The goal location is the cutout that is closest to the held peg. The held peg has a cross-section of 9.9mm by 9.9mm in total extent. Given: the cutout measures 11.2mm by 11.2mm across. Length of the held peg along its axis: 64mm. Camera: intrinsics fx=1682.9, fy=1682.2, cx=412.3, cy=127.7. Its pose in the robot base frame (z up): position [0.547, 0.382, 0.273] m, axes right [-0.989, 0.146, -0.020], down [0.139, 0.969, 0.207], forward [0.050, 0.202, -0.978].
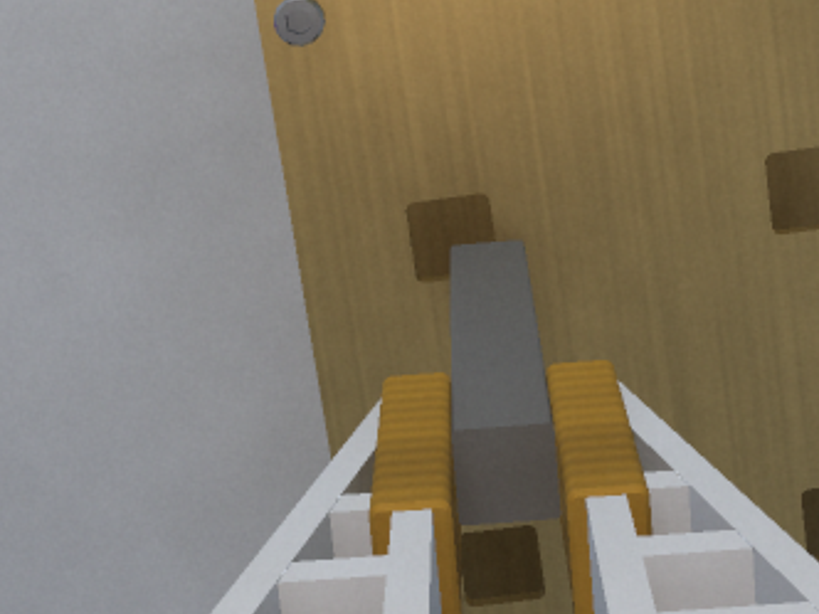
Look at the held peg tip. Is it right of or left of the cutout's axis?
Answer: right
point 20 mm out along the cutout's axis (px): (453, 282)
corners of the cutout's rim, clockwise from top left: (404, 203), (488, 192), (500, 272), (417, 283)
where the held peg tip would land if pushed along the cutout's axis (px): (489, 275)
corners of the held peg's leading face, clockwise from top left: (450, 245), (524, 239), (529, 310), (456, 316)
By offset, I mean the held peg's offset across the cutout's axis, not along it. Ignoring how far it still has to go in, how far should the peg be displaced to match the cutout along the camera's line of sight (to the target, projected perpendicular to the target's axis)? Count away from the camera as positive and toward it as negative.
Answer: -5.4 mm
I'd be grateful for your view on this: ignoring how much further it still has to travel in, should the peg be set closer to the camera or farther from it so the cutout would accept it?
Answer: closer
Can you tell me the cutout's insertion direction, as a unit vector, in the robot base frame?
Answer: [0.00, 0.00, -1.00]
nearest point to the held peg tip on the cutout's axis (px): (452, 240)
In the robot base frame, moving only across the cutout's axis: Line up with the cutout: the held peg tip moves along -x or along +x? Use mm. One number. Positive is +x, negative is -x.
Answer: 4.2
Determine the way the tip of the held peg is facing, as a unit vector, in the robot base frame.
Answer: [0.00, 0.00, -1.00]
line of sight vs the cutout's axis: 16°
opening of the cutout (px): (452, 238)
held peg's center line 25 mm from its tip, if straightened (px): (495, 339)
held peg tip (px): (489, 278)
